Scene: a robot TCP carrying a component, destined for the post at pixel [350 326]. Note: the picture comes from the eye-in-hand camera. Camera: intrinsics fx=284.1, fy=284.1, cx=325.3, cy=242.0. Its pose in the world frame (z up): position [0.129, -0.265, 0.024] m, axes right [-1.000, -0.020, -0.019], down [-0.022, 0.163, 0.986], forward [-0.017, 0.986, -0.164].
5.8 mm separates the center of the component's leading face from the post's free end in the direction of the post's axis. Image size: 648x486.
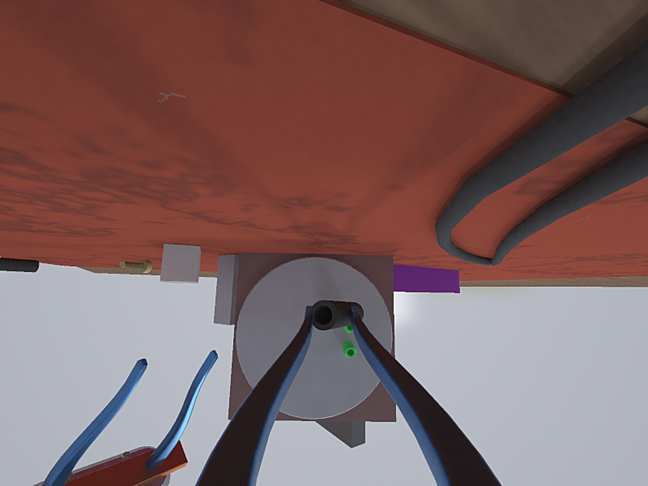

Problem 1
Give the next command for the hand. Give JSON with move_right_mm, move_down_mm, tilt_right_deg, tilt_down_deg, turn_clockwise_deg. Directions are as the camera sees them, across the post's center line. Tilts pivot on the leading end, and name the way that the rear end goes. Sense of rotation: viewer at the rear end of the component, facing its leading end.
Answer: {"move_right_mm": -0.9, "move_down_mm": 8.2, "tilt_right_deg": 22, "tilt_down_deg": 3, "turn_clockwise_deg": 0}
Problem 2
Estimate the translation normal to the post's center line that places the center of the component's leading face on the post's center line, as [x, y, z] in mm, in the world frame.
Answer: [0.8, 0.0, 8.3]
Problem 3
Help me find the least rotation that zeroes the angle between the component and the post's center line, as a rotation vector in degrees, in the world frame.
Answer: [-3, 0, -22]
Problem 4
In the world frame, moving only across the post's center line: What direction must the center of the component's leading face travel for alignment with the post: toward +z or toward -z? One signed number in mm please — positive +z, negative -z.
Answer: 8
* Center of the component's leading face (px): (353, 313)
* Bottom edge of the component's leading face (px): (353, 324)
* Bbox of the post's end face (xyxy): [345, 321, 355, 332]
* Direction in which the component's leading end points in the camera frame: [0.35, 0.21, 0.91]
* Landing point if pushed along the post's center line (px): (352, 312)
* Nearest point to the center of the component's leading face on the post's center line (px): (351, 328)
